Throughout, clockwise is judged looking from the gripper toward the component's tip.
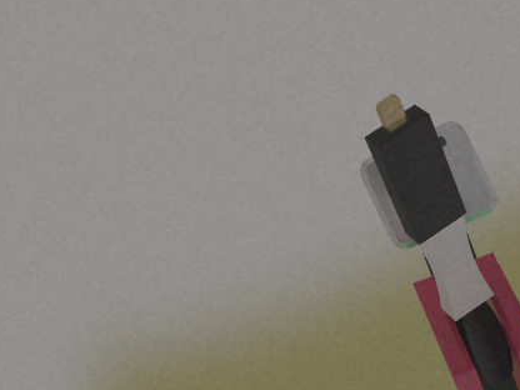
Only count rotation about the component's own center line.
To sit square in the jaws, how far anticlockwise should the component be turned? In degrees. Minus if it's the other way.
18
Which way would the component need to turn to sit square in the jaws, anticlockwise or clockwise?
Anticlockwise
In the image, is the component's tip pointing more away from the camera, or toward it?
Toward
